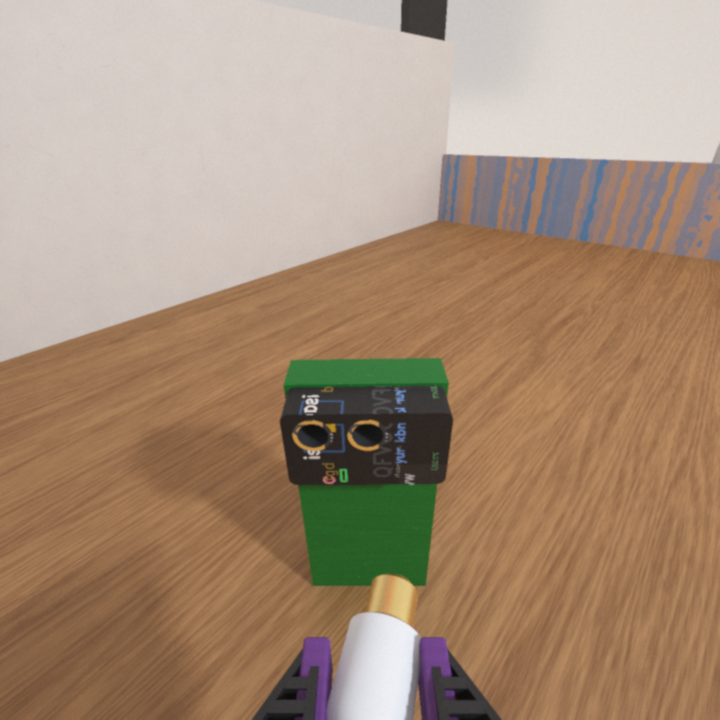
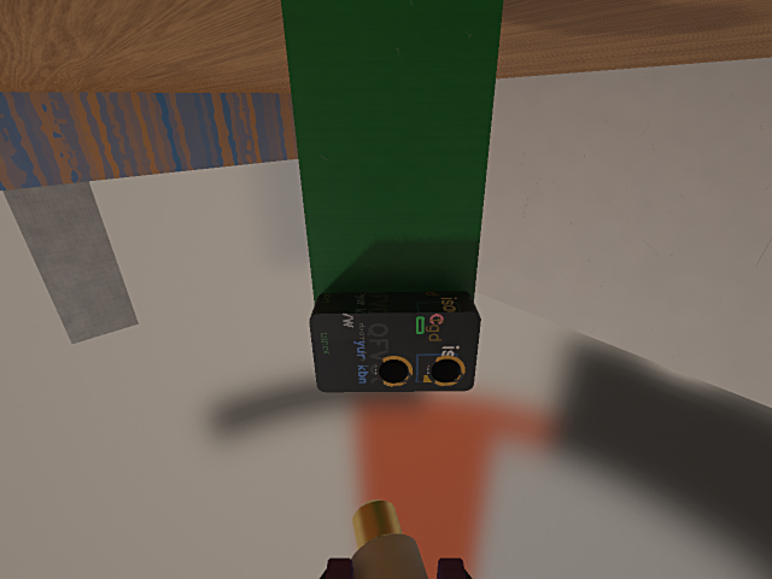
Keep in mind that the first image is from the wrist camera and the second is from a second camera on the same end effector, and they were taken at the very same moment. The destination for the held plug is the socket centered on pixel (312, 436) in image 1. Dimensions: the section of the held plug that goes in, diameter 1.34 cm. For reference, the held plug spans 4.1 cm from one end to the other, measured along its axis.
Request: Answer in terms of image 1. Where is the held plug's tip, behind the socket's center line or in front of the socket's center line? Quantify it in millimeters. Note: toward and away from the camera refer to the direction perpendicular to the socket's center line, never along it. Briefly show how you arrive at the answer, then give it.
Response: Image 1: tip at (395,583), socket at (312,436)
Image 2: tip at (372,509), socket at (446,370)
Let g be the gap along the axis, d the offset away from image 1's camera, and s the offset to the right in image 1
s ≈ 31.3 mm
In image 1 it looks 37.9 mm out along the axis: 0.67 g + 0.73 d - 0.1 s = 37.9
In image 2 it looks 36.3 mm out along the axis: 0.62 g - 0.75 d - 0.24 s = 36.3
Solving: g = 65.7 mm, d = -4.1 mm
=> 4.1 mm in front
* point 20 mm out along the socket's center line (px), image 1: (307,470)
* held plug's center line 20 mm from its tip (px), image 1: (380,660)
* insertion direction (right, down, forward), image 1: [0.01, -0.52, 0.86]
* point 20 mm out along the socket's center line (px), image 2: (452,401)
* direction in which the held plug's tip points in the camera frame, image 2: [-0.25, -0.43, 0.87]
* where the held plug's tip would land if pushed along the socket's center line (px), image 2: (377,374)
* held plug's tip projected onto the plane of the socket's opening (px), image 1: (385,432)
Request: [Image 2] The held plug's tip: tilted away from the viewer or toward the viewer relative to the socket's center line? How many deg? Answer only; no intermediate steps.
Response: 2° toward
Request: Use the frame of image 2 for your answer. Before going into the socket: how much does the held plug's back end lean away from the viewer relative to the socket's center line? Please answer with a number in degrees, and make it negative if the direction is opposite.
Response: 2
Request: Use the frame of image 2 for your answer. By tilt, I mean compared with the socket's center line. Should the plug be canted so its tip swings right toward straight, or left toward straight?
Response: Right
